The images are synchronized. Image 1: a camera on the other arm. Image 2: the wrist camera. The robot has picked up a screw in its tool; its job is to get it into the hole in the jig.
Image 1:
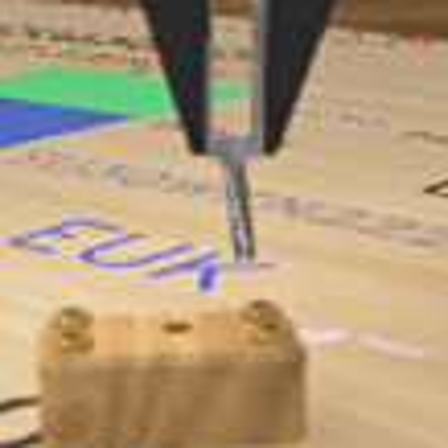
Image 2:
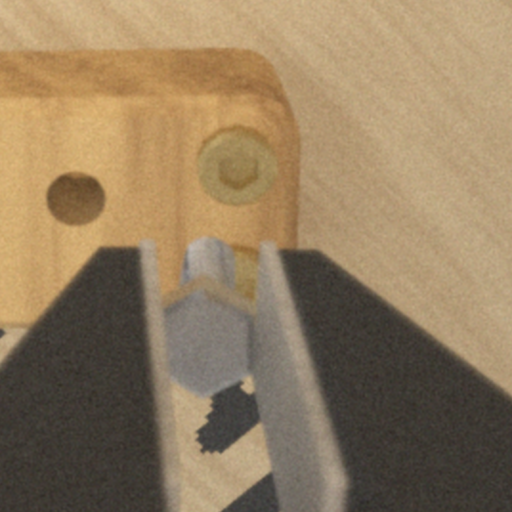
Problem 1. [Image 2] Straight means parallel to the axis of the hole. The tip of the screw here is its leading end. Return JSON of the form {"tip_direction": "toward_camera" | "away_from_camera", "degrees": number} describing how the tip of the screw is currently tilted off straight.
{"tip_direction": "away_from_camera", "degrees": 10}
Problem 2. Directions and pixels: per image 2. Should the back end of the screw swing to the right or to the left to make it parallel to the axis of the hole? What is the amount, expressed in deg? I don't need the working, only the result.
5 degrees right
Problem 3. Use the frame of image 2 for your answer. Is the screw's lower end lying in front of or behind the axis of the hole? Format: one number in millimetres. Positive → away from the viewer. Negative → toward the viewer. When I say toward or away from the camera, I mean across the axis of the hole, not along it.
1.0
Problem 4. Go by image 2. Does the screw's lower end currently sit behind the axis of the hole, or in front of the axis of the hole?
Behind
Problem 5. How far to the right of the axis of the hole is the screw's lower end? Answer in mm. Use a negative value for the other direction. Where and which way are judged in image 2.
10.4
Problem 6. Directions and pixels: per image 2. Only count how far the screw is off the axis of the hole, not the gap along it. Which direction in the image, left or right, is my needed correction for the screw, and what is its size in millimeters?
Left, 10.4 mm
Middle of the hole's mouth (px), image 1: (177,327)
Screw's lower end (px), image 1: (245,259)
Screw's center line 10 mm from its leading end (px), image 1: (237,194)
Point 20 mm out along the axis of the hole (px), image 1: (176,202)
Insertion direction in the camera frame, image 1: [0.04, 0.94, 0.35]
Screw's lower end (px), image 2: (209,260)
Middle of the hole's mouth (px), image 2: (75,199)
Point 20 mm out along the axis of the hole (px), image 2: (68,312)
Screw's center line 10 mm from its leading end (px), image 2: (206,301)
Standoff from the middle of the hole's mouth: 10.7 mm
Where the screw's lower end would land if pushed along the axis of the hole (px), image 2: (200,204)
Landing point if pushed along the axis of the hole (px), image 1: (245,326)
